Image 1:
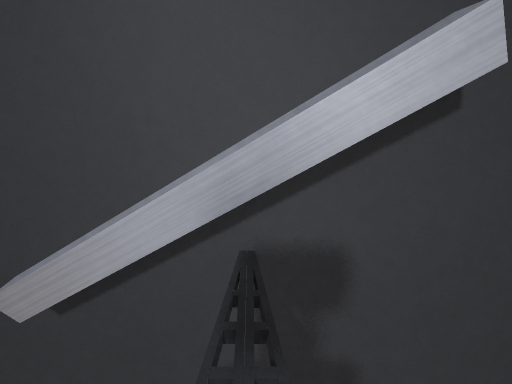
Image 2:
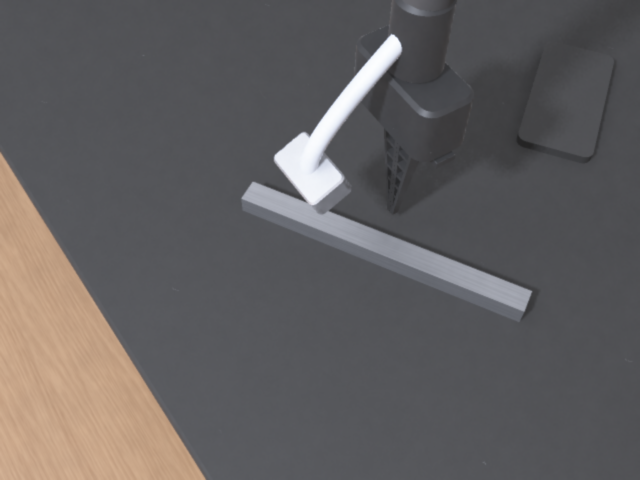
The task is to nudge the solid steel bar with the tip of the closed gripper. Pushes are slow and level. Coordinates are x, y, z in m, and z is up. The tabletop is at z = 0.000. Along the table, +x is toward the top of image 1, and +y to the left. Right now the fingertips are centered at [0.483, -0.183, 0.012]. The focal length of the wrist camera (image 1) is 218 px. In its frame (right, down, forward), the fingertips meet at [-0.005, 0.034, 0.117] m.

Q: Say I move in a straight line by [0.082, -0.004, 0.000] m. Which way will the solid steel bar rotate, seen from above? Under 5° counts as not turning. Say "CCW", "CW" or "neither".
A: CCW
